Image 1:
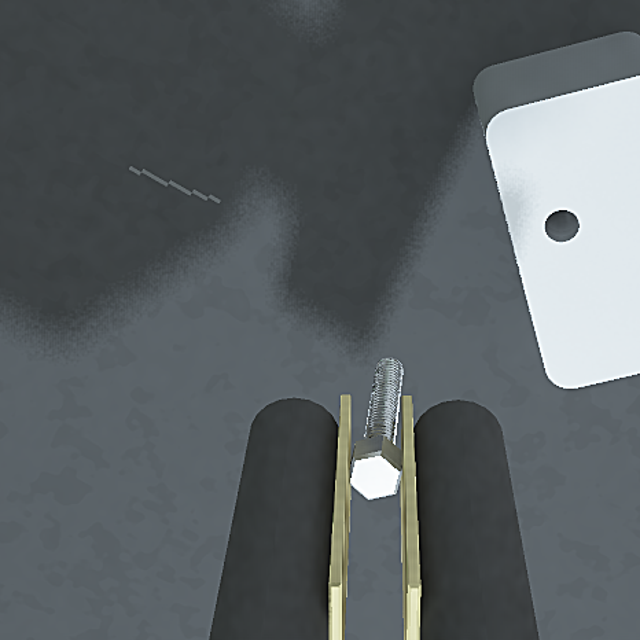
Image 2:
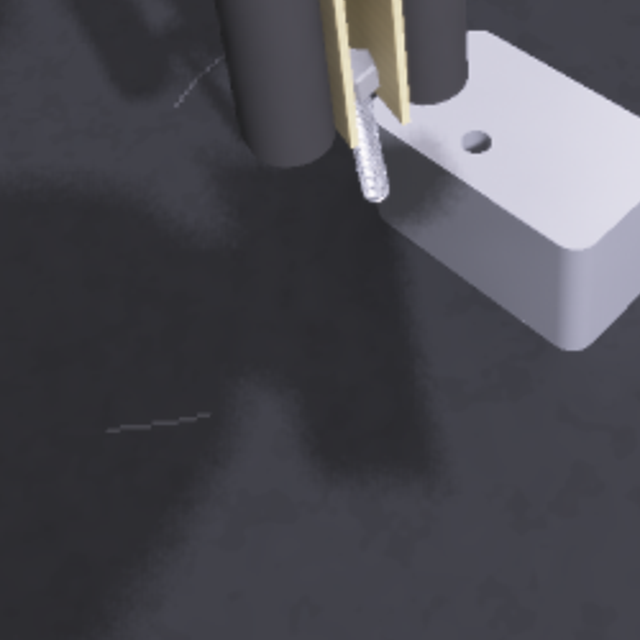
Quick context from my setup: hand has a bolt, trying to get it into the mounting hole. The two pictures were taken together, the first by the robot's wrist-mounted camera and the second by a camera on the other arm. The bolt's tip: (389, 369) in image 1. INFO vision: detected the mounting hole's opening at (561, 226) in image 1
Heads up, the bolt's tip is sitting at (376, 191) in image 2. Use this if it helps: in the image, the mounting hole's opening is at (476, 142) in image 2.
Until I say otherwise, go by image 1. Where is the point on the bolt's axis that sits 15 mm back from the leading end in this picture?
(381, 426)
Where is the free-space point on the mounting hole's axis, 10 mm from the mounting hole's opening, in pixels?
(572, 252)
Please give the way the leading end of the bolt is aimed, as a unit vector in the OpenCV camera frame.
[0.09, -0.30, 0.95]
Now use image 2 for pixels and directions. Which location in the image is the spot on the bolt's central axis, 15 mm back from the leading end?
(361, 121)
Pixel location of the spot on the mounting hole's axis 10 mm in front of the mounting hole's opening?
(474, 99)
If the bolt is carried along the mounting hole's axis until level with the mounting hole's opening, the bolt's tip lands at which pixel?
(384, 269)
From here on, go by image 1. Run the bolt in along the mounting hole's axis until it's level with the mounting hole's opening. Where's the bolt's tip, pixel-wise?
(388, 312)
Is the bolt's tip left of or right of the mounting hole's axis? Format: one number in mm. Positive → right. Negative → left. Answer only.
-29
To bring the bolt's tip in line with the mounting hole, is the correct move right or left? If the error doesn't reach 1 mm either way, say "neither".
right
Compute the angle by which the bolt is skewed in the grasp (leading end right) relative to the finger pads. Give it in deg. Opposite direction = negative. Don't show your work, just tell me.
4
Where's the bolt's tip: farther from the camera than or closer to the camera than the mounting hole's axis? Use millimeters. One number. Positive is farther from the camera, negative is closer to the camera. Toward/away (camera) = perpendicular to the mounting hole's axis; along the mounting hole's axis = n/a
10
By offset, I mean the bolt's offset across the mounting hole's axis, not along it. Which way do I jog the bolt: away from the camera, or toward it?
toward
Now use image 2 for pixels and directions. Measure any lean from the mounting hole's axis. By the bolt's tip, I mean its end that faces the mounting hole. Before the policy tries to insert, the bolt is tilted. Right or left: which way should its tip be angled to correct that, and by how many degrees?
Left, 4 degrees
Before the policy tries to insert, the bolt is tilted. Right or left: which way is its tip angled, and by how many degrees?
Right, 4 degrees
